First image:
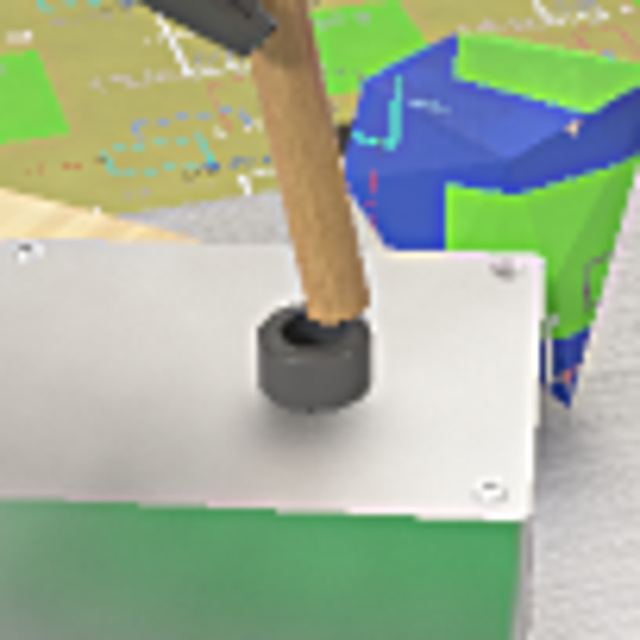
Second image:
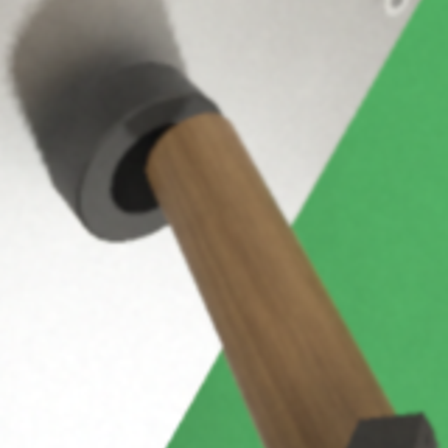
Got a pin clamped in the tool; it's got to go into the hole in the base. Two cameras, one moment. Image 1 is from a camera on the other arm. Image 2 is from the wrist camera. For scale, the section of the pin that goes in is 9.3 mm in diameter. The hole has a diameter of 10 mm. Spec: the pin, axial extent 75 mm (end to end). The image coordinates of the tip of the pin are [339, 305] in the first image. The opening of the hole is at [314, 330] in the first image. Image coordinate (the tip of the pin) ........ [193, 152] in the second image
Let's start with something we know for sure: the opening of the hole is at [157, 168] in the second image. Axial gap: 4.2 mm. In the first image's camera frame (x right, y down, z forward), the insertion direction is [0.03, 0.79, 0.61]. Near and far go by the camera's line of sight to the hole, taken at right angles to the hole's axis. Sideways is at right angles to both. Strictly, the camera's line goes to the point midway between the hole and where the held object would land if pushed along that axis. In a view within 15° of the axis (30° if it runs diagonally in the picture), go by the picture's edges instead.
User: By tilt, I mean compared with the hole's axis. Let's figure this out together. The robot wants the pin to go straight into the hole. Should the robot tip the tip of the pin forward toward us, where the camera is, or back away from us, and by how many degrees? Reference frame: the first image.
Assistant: Back away from us, 3 degrees.

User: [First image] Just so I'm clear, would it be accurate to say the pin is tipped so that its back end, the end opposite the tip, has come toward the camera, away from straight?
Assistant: No

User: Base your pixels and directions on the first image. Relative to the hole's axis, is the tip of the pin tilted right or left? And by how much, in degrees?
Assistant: Right, 10°

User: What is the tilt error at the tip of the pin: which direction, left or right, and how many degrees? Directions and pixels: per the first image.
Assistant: Right, 10°

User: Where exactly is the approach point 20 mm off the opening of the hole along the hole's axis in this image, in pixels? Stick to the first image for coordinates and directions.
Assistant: [310, 207]

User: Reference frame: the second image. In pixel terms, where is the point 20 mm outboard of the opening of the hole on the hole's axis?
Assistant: [245, 266]

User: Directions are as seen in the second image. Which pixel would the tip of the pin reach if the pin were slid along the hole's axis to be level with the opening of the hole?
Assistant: [176, 135]

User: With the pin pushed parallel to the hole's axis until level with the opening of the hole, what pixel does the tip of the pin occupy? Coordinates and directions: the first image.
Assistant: [339, 330]
